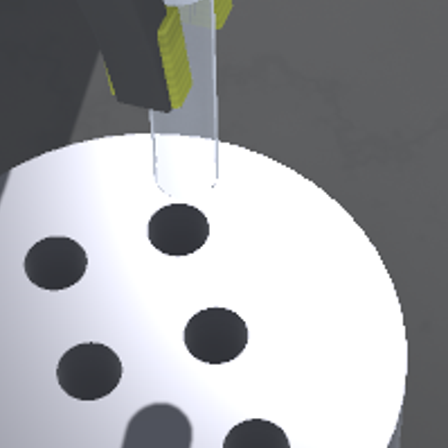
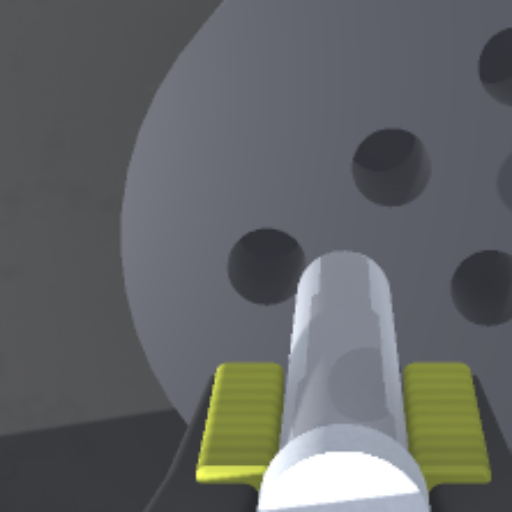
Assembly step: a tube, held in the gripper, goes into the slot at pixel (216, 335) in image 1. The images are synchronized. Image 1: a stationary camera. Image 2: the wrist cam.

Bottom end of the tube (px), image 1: (186, 176)
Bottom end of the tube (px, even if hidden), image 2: (343, 293)
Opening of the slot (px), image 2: (391, 167)
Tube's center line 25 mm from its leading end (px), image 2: (343, 363)
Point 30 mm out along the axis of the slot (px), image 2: (408, 211)
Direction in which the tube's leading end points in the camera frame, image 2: [0.00, -0.16, 0.99]
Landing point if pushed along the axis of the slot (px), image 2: (334, 222)
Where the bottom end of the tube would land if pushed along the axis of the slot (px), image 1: (191, 283)
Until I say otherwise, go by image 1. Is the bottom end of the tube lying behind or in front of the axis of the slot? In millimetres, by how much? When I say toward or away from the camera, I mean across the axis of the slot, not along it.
Behind, 12.3 mm
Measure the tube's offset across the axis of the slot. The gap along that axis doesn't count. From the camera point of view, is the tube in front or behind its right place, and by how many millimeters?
Behind, 12.3 mm
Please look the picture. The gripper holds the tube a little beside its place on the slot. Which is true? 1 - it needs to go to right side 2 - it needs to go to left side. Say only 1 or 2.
1
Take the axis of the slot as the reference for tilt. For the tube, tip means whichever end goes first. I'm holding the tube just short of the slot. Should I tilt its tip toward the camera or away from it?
Away from the camera.
